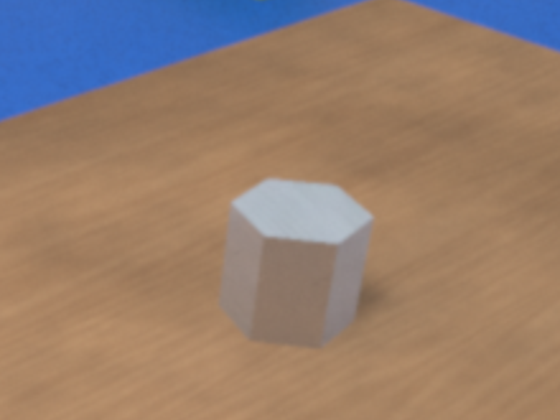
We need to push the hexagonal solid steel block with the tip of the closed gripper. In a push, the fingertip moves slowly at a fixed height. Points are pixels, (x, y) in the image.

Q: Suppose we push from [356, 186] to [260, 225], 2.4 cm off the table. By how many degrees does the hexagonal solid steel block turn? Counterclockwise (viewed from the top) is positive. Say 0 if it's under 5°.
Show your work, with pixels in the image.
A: In the image, it goes mostly left.
The center of mass is at [293, 262]. Projected to the push's height, it's at [295, 252].
The push's line passes above the center of mass.
Pushing left, above the center of mass, turns it counterclockwise.
Answer: 19
